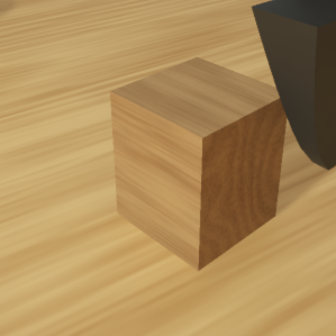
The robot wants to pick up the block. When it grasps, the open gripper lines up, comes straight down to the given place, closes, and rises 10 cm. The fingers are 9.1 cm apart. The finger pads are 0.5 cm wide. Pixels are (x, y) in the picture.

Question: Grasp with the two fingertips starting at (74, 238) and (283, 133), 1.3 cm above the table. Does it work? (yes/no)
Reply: yes
